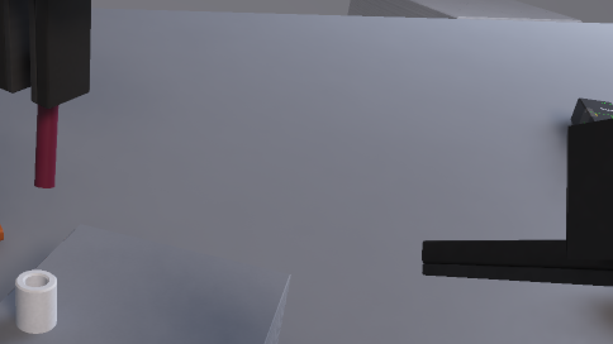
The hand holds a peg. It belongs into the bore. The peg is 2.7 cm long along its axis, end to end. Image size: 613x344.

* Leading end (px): (44, 186)
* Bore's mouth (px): (36, 279)
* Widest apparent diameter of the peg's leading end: 21 px
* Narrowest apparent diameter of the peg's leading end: 4 px
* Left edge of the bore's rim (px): (24, 280)
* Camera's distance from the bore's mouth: 15.3 cm
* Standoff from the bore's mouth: 23 mm
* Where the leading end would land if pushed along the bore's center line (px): (44, 284)

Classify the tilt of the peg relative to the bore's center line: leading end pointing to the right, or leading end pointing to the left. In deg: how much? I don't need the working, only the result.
2° left

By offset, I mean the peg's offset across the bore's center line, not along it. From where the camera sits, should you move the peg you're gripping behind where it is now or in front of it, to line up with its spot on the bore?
Behind

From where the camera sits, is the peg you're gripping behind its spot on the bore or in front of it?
In front

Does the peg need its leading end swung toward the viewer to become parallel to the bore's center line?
No

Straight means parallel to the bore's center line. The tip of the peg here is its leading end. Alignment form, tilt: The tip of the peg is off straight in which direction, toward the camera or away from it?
The tip is off straight by 13° toward the camera.
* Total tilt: 13°
